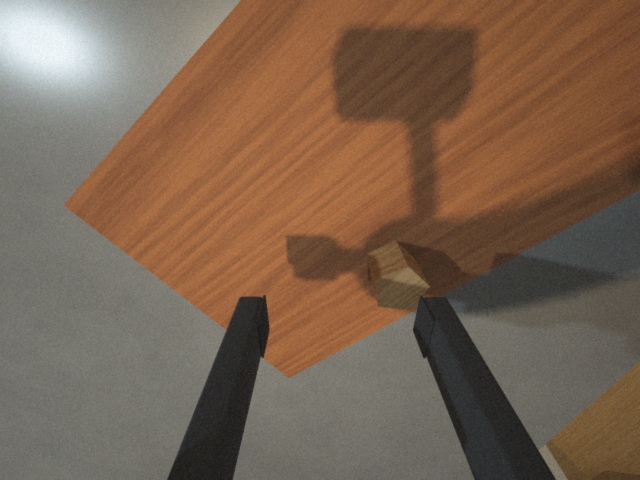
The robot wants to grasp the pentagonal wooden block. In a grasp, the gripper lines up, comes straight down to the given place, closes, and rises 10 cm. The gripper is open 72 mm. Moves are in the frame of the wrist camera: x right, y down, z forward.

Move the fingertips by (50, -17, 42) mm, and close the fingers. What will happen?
It's held firmly, and lifts cleanly.
